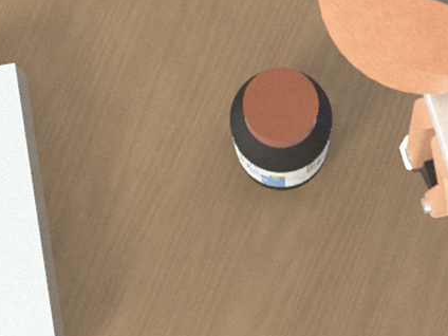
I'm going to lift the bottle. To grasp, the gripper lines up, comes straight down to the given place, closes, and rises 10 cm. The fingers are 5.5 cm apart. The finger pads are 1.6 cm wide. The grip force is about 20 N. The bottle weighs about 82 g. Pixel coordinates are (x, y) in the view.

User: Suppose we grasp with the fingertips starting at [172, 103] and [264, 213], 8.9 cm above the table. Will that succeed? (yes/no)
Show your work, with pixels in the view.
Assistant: Way in: clear.
Between the pads: nothing. They close 0.8 cm to the side of it.
Answer: no
